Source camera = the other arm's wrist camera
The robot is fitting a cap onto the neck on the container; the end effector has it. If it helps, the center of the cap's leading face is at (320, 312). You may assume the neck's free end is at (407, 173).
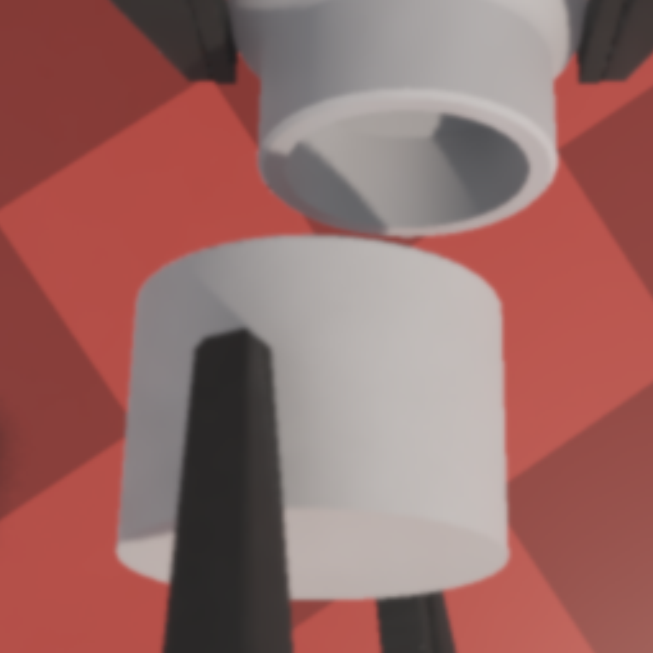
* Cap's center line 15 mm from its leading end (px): (316, 474)
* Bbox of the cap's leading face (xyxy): [137, 234, 500, 375]
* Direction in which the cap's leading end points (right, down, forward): [0.00, -0.92, 0.39]
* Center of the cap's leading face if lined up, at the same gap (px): (407, 302)
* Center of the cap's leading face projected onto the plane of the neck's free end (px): (323, 185)
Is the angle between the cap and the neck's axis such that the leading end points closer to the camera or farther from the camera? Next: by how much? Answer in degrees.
0°
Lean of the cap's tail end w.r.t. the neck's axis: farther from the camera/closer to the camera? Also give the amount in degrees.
0°
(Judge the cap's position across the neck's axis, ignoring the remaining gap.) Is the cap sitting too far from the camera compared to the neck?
Yes
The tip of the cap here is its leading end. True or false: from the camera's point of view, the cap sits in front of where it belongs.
False
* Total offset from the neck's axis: 8.1 mm
